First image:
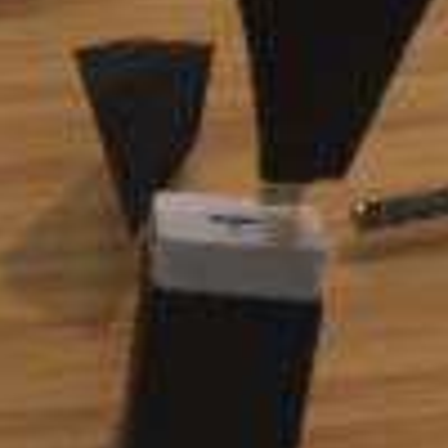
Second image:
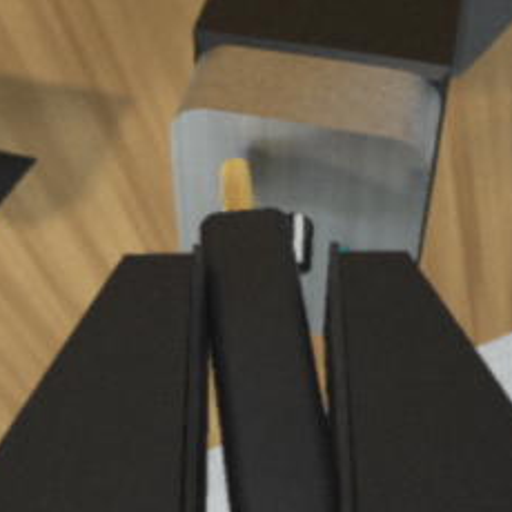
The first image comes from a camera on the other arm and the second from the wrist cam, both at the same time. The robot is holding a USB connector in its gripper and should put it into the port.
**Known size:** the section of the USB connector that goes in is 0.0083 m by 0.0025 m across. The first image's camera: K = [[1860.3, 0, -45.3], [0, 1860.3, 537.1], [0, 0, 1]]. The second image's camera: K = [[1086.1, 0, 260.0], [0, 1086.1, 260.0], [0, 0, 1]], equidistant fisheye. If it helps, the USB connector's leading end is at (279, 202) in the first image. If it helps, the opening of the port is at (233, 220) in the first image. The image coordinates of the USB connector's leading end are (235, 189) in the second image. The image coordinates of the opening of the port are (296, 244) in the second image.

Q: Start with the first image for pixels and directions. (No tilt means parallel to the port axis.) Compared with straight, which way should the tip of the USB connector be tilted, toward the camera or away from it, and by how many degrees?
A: Toward the camera, 19.4°
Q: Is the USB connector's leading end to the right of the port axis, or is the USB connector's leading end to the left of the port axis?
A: Right
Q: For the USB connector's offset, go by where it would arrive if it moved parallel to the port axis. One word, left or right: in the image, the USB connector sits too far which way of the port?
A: right
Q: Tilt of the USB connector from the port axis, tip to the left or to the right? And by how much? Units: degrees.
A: Left, 2.9°
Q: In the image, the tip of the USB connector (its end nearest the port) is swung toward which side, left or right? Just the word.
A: left
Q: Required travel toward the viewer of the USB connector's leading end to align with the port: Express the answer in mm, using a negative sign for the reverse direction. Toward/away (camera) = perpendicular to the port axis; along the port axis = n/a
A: 6.4
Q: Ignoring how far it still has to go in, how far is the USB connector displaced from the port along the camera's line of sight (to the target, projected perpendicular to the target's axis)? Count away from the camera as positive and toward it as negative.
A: +6.4 mm
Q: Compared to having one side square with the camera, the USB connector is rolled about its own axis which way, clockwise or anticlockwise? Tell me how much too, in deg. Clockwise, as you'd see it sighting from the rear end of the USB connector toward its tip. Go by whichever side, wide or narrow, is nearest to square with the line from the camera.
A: Unclear from this view: probably between 22.0° clockwise and 22.0° anticlockwise. I'd look again from closer, or from another side.
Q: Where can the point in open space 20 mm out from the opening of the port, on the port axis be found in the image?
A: (250, 107)
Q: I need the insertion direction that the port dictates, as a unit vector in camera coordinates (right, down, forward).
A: [-0.07, 0.86, 0.51]
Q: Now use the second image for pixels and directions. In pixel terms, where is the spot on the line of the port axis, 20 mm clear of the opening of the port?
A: (248, 420)
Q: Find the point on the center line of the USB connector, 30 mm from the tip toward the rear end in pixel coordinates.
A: (279, 487)
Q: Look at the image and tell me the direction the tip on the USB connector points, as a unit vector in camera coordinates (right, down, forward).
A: [-0.12, -0.75, 0.65]
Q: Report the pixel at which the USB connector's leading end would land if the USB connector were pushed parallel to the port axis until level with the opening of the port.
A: (240, 175)
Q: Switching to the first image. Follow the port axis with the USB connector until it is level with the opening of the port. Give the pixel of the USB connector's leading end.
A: (277, 212)
